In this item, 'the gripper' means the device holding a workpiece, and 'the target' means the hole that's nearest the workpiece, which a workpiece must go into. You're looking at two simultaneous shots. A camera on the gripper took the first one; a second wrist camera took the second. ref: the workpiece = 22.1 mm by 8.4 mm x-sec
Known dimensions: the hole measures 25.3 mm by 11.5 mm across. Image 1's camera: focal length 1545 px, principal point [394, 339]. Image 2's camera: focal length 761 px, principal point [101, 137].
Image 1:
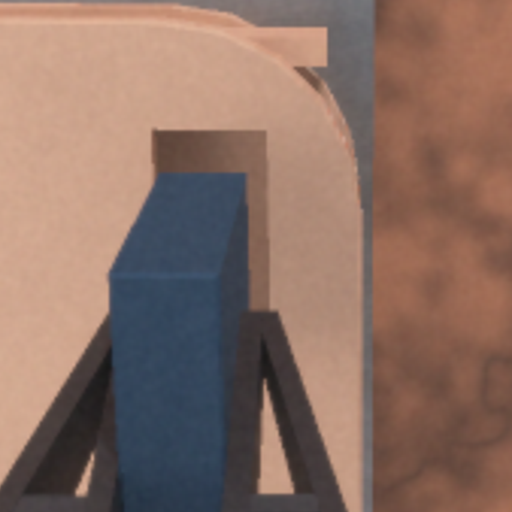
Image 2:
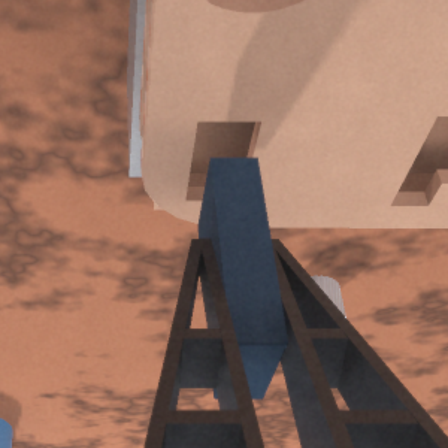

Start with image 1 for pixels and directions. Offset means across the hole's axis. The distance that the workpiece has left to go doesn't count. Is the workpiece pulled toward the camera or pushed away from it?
pushed

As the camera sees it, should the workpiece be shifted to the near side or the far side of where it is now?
the near side

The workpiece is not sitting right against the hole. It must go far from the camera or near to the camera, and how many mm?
Near to the camera, by 1.1 mm.
